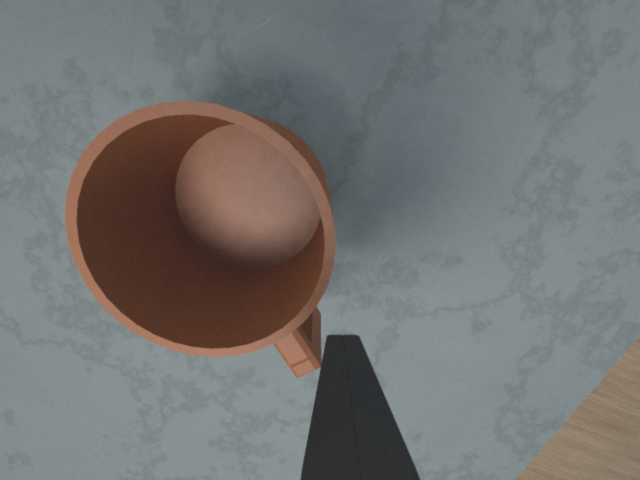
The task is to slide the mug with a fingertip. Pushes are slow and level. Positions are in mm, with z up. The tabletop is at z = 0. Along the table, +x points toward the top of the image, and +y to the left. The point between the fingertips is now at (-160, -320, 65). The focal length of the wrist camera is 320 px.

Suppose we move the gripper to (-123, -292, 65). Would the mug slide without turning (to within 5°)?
No

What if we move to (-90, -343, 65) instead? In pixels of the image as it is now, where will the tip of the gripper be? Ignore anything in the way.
(417, 160)

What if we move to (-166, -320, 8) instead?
(335, 288)

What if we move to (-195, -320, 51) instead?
(338, 384)
